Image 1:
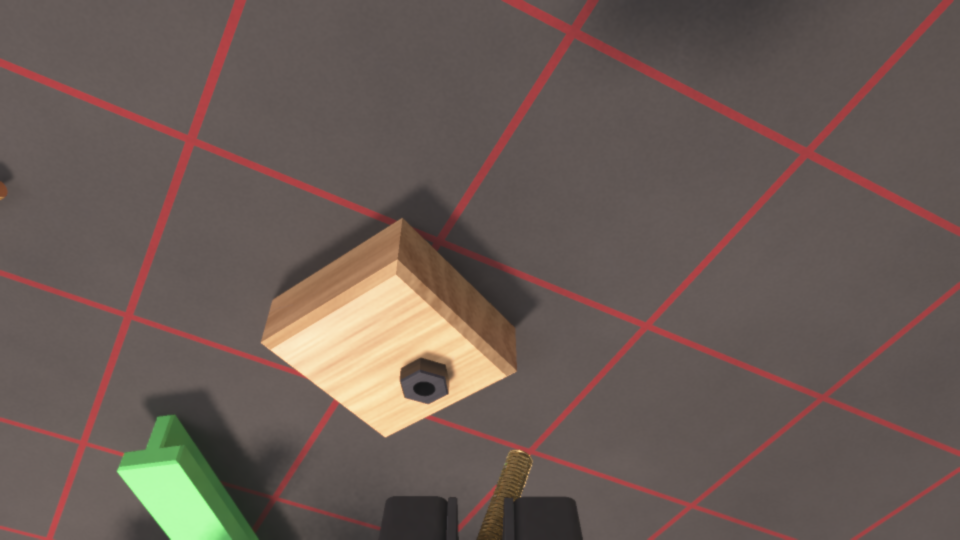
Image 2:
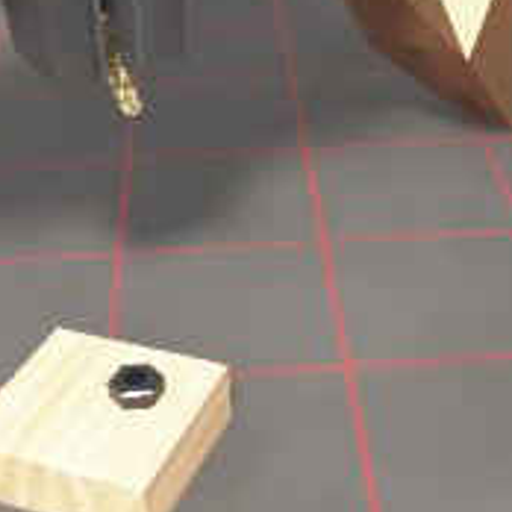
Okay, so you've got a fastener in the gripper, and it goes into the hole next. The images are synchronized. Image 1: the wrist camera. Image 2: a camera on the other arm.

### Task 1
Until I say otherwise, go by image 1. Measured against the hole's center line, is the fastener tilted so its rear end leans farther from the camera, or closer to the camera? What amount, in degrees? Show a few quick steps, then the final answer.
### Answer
If it were straight, the fastener would be seen about 53° from end-on
It's seen about 57° from end-on
Its rear end leans 57 - 53 = 4° farther from the camera, so its tip points closer to the camera
Final answer: 4 degrees farther
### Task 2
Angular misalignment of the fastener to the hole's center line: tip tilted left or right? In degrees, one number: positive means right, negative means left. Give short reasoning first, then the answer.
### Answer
Tip at (520, 457)
10 mm back along its center line: (500, 513)
If it were straight, that would be at (523, 515)
The difference has a component of 22.6 px left
At about 7.04 px/mm, that's 22.6 / 7.04 = 3.2 mm
Its rear end leans asin(3.2 / 10) = 19° that way, so its tip points right
Final answer: +19
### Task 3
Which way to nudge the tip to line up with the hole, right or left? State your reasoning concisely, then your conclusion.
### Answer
Tip at (520, 457), hole at (424, 388)
Gap along the axis ≈ 39.1 mm
Pushed straight in, it lands at (513, 284)
Its miss has a component of 86.9 px right
Scale that way ≈ 5.06 px/mm
Offset = 86.9 / 5.06 = 17.2 mm
Final answer: Left
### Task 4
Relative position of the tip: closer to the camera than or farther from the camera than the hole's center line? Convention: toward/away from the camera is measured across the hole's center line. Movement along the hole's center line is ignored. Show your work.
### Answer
Image 1: tip at (520, 457), hole at (424, 388)
Image 2: tip at (132, 108), hole at (135, 377)
Let g be the gap along the axis, d the offset away from image 1's camera, and s the offset to the right in image 1
s ≈ 17.2 mm
In image 1 it looks 9.3 mm out along the axis: 0.75 g + 0.65 d - 0.04 s = 9.3
In image 2 it looks 51.7 mm out along the axis: 0.79 g - 0.58 d + 0.21 s = 51.7
Solving: g = 39.1 mm, d = -29.7 mm
Final answer: Closer
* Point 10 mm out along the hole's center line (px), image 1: (421, 426)
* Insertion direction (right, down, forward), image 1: [0.01, -0.65, 0.76]
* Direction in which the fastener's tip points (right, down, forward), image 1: [0.33, -0.65, 0.69]
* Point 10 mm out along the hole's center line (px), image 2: (130, 335)
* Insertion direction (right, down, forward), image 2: [0.04, 0.81, 0.58]
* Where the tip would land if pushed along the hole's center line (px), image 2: (151, 278)
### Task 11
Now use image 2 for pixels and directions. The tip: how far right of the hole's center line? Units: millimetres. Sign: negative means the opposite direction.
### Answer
+5.4
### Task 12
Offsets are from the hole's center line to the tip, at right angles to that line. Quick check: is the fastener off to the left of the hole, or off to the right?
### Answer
It's off to the right.
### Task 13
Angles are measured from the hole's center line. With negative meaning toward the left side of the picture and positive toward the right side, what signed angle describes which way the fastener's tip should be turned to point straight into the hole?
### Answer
-16°
